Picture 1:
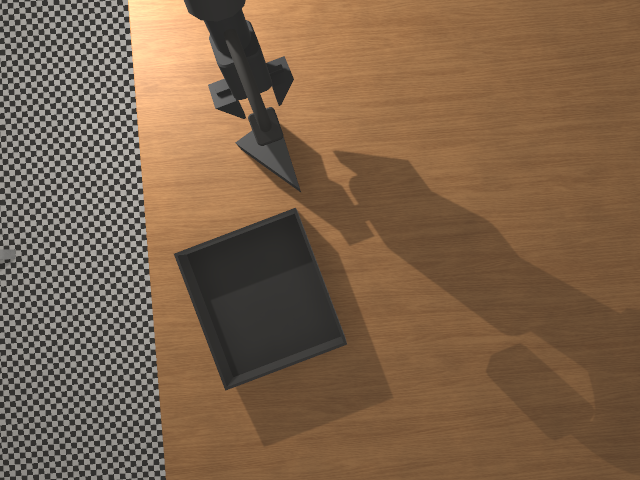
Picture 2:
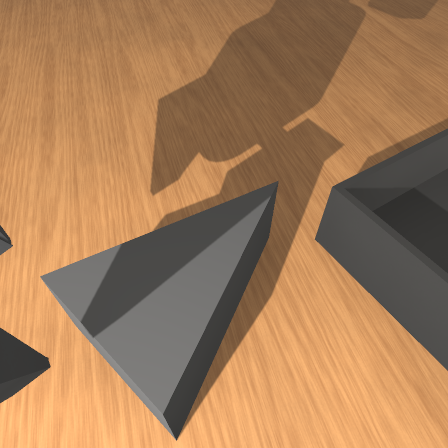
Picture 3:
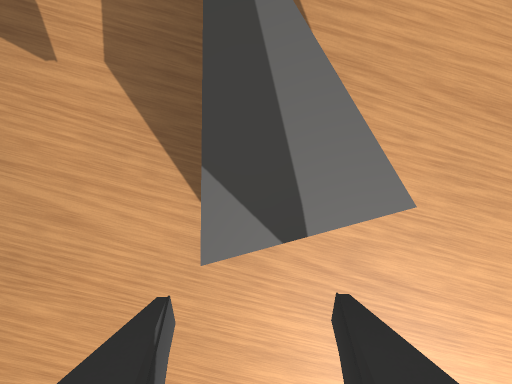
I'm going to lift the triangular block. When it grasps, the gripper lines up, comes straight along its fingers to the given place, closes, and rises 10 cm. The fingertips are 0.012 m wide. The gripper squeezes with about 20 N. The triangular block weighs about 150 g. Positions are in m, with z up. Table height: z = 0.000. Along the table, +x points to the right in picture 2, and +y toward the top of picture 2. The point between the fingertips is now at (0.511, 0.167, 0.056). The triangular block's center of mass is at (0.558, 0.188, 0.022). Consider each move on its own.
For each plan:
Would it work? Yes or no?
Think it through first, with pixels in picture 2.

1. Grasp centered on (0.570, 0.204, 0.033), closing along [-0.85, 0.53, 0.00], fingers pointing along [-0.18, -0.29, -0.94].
Open fingertips: (161, 232) and (249, 278)
Their height above the table: 0.033 m
Way in: clear.
The fingers overlap it by 0.015 m from their tips.
Width at the pads: 0.036 m
Once gripped, the pads press on it about 20° from head-on.
Weight: about 150 g
Center of mass: (175, 299)
The pads can hold that.
Answer: Yes

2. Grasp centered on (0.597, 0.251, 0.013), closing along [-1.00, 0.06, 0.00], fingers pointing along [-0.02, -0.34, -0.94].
Open fingertips: (214, 205) and (296, 209)
Their height above the table: 0.013 m
Way in: clear.
Between the pads: nothing. They close 0.006 m to the side of it.
Answer: No

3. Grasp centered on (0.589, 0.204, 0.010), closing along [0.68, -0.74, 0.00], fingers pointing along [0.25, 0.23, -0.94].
Open fingertips: (211, 253) and (278, 315)
Their height above the table: 0.010 m
Way in: a finger hits the triangular block at (175, 229).
Answer: No
